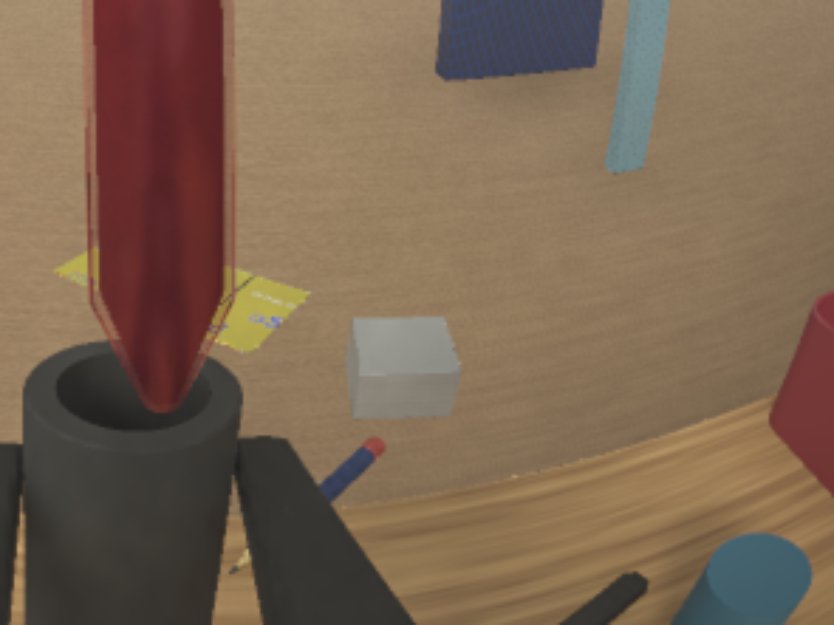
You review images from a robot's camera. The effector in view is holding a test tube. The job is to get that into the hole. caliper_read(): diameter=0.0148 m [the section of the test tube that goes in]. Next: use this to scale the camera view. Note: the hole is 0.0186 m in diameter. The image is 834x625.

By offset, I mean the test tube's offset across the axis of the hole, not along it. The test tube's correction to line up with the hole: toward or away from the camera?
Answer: Away

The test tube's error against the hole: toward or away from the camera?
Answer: Toward

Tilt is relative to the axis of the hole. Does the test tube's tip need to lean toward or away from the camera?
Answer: It needs to lean away from the camera.

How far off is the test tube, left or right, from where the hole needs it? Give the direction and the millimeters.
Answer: 3 mm right

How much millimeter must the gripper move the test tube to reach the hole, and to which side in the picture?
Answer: 3 mm to the left

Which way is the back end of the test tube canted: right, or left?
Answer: It's canted left.

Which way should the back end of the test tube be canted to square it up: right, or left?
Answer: It should be canted right.
